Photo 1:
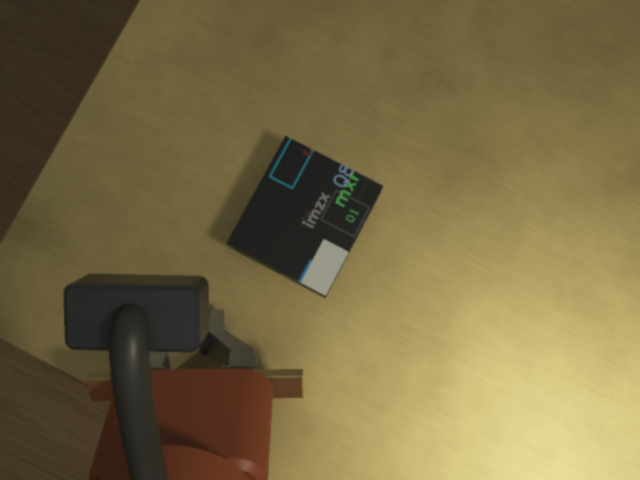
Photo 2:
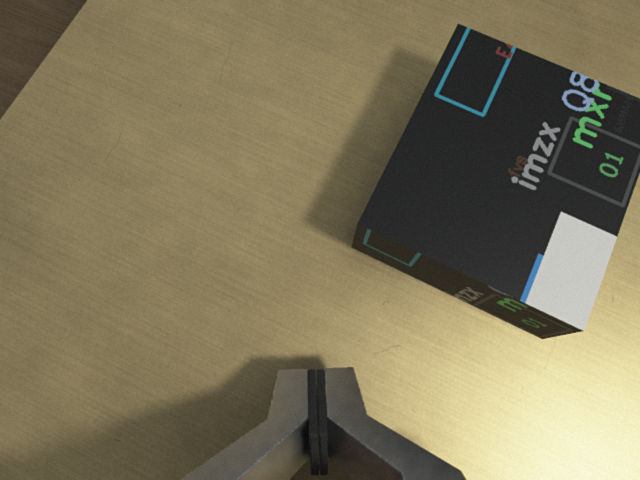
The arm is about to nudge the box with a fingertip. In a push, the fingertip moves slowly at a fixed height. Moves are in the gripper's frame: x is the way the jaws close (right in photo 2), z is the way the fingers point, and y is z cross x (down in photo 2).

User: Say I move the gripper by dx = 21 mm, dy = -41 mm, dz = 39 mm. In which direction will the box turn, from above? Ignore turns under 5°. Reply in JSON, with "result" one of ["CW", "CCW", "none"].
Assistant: {"result": "CW"}
